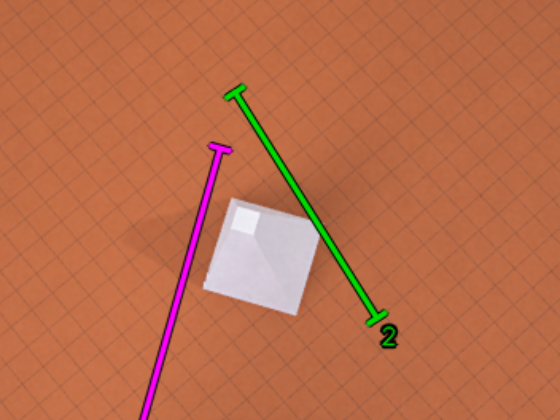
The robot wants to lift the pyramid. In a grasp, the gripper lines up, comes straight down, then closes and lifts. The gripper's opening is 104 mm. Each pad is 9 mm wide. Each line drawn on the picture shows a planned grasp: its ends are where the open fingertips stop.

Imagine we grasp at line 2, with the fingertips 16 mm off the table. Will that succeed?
No.
